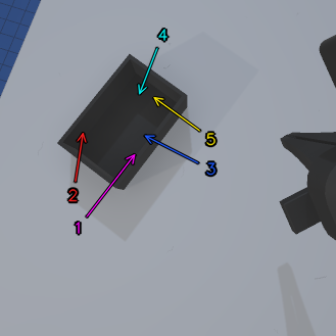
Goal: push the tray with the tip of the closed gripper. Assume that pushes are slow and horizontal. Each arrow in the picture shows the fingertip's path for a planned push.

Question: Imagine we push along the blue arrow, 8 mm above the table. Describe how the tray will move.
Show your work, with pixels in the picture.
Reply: The push goes from (198, 163) to (145, 136).
In the picture, it goes mostly left.
The center of mass is at (127, 124).
The push's line passes through the center of mass.
Pushing left, through the center of mass, slides it with almost no turn.
Answer: It slides along with almost no turn.
